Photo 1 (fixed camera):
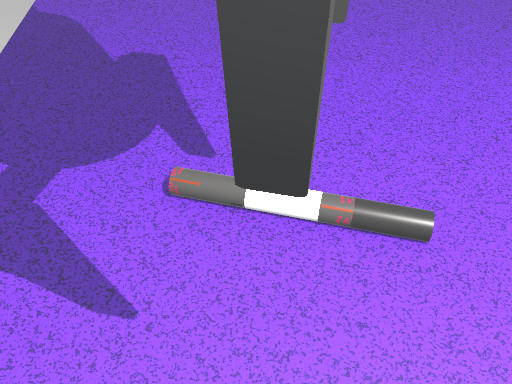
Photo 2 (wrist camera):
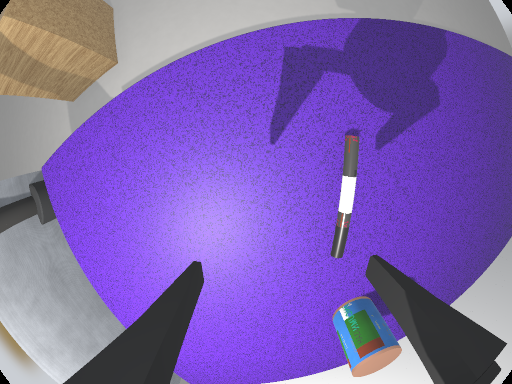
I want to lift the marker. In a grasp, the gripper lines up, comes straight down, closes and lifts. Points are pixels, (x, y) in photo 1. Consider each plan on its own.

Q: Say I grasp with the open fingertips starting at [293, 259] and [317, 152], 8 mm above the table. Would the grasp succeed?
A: Yes.

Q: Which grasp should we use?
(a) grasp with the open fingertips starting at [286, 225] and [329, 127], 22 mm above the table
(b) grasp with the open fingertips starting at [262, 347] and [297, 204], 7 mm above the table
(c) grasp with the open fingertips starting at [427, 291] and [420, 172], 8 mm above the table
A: (c)

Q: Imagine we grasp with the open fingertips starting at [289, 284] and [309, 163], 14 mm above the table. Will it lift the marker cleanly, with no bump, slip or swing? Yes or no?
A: No
